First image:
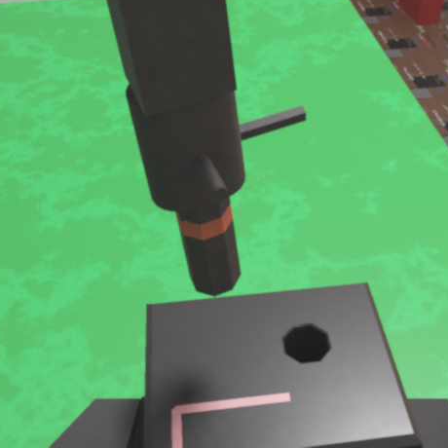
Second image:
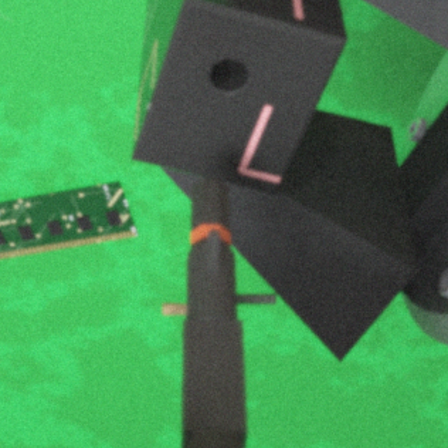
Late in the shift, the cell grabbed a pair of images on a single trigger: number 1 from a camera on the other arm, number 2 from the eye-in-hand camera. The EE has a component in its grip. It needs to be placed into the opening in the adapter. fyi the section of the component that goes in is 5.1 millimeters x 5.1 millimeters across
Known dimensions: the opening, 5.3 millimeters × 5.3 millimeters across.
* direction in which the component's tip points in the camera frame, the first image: [0.07, 0.78, 0.63]
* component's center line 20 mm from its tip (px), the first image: [187, 126]
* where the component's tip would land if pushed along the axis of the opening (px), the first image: [220, 354]
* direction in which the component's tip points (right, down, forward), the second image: [-0.01, -0.69, 0.72]
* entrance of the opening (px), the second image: [229, 76]
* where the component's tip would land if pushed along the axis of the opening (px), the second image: [209, 133]
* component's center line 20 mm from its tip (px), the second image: [211, 308]
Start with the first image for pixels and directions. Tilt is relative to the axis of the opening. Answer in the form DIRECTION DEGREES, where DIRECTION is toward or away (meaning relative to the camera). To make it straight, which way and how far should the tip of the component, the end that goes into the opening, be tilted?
toward 3
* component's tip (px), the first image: [215, 277]
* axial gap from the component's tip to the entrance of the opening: 1.30 cm
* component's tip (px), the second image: [209, 191]
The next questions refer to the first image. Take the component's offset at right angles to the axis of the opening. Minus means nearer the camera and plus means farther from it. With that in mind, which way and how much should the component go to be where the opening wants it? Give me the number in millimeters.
+1.6 mm
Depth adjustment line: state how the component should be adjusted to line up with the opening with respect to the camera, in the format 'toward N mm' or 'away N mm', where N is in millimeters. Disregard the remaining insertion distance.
away 1.6 mm
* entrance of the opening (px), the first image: [306, 342]
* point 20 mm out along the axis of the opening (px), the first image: [313, 217]
